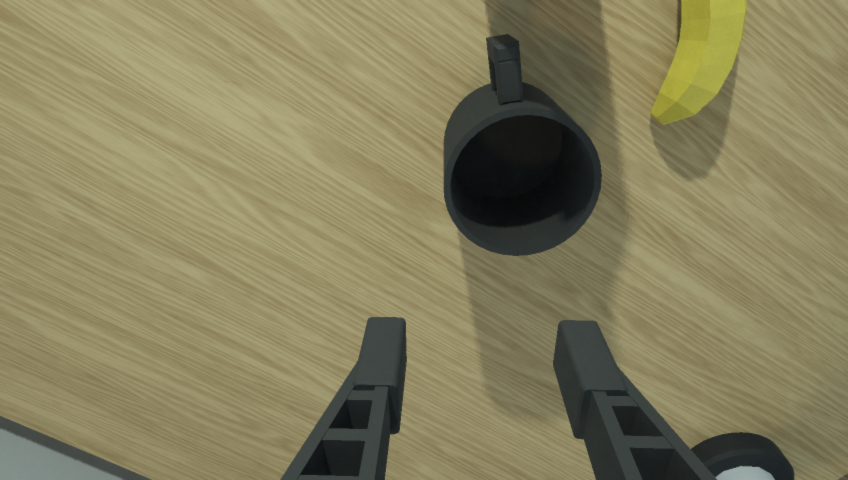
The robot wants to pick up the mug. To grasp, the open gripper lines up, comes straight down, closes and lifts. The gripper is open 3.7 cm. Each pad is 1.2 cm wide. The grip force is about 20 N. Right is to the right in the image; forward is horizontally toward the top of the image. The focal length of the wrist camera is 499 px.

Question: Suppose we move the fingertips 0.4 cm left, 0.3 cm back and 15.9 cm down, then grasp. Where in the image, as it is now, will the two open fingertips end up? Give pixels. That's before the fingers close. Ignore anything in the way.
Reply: (419, 161) and (488, 161)

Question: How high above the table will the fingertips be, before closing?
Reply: 5.7 cm

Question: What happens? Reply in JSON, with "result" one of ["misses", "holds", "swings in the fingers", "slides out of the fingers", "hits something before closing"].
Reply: {"result": "holds"}

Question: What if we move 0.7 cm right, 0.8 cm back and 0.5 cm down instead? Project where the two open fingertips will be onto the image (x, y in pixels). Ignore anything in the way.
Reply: (434, 351) and (574, 353)

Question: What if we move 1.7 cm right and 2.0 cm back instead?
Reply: (472, 403) and (612, 406)

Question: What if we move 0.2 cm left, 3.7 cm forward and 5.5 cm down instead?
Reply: (409, 139) and (526, 139)

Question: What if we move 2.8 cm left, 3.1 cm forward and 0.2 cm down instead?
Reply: (285, 222) and (446, 224)

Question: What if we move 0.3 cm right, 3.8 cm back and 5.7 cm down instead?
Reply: (425, 328) and (521, 330)

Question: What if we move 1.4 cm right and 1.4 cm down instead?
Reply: (459, 310) and (595, 313)

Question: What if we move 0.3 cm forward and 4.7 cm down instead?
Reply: (414, 246) and (526, 247)
